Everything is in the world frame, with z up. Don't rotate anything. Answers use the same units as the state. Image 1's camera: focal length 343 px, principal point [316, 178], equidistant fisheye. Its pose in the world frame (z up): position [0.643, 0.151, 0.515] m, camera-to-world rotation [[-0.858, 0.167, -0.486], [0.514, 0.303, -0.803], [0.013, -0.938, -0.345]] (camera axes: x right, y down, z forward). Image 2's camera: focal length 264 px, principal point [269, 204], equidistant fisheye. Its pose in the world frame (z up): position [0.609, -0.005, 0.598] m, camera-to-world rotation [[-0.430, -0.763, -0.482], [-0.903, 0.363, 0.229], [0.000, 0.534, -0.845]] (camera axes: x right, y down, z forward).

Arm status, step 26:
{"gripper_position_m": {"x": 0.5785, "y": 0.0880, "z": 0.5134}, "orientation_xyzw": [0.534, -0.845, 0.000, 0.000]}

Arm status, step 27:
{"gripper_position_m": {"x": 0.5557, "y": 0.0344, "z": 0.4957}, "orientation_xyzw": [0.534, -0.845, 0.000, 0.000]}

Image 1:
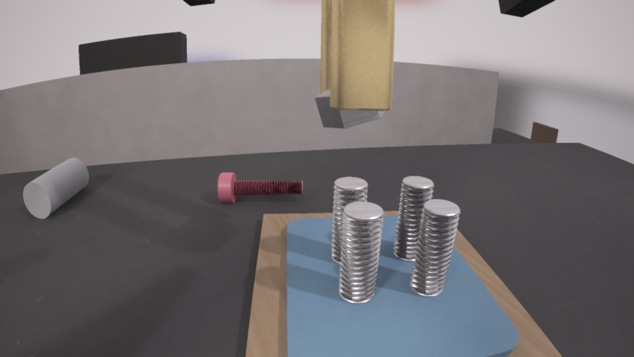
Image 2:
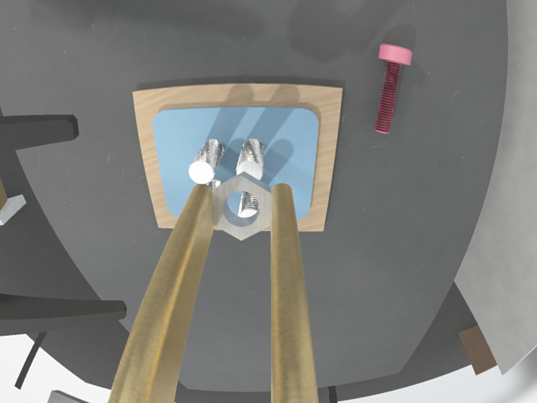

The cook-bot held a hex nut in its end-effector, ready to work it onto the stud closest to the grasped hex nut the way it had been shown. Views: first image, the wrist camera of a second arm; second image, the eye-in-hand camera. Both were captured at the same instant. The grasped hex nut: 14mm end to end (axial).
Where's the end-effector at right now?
{"x": 0.5557, "y": 0.0344, "z": 0.4957}

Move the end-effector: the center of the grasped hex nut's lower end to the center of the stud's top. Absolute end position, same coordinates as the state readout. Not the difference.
{"x": 0.5563, "y": 0.0335, "z": 0.4658}

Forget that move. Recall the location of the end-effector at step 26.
{"x": 0.5785, "y": 0.0880, "z": 0.5134}
